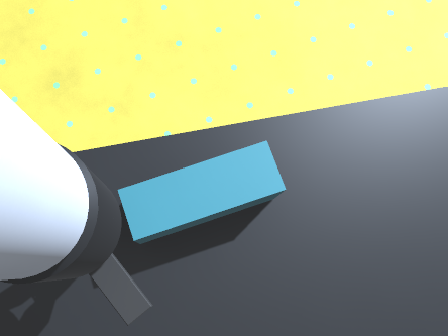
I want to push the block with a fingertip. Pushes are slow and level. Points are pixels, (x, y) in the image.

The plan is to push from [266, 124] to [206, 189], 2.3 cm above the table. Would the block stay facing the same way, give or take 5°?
No
